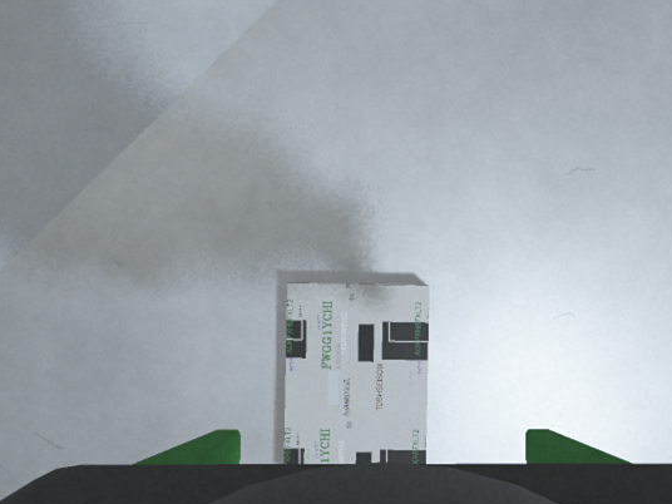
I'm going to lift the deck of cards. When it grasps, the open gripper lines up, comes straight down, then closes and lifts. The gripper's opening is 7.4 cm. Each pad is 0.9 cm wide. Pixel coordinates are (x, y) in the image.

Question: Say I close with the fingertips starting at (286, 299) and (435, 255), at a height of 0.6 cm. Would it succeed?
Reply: No.
